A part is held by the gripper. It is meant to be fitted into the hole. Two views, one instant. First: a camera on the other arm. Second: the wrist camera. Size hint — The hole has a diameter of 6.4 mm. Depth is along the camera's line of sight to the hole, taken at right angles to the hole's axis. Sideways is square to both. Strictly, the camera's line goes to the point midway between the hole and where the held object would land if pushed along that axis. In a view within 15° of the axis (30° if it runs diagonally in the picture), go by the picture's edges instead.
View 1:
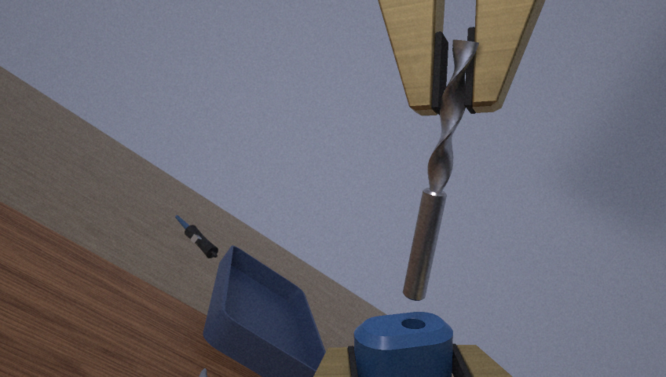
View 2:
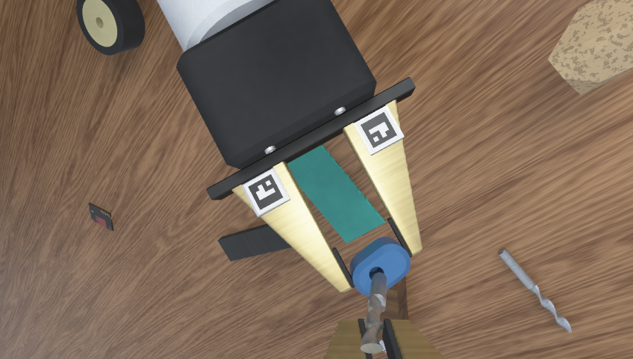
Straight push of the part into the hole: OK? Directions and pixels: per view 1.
Not yet. Tilt the part's tail end 10° left and 3° farther from the camera, pivoting on its leading end. Then push it straight in.
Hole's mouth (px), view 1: (413, 323)
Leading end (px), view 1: (413, 296)
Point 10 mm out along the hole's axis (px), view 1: (413, 288)
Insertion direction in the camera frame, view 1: [0.03, 0.98, 0.17]
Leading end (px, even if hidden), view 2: (379, 279)
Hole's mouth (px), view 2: (376, 274)
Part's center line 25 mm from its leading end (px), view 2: (377, 298)
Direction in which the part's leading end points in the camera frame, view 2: [0.18, -0.05, 0.98]
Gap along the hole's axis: 8 mm
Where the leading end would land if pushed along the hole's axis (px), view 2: (376, 274)
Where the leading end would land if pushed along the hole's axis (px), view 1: (413, 323)
